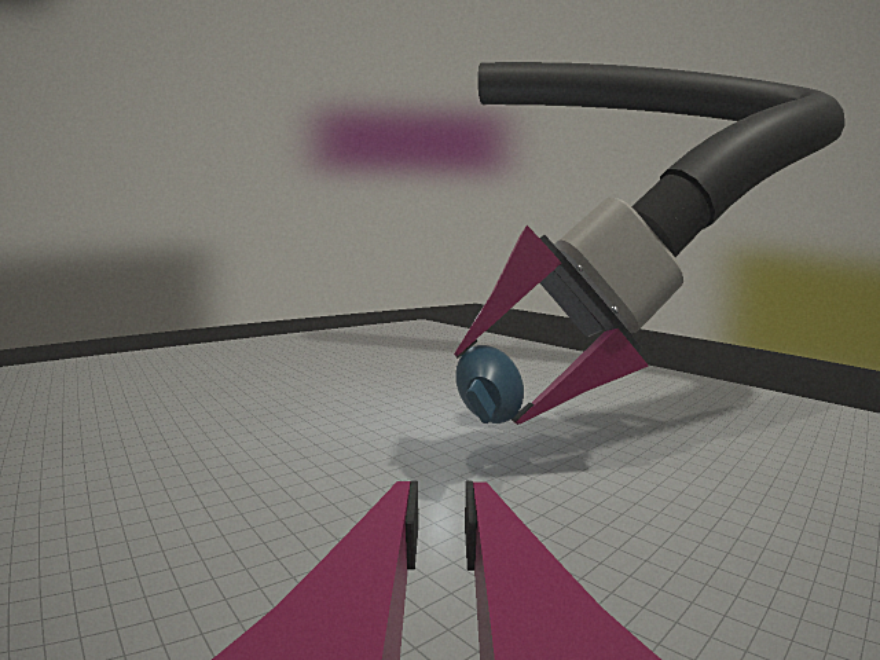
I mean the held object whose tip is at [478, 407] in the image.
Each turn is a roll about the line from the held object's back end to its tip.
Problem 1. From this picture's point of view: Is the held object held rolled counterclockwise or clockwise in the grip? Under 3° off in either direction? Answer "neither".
Clockwise
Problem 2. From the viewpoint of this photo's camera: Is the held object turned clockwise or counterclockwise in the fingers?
Clockwise
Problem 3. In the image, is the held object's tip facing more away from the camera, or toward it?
Toward
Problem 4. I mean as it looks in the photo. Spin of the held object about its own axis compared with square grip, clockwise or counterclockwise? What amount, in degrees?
11° clockwise
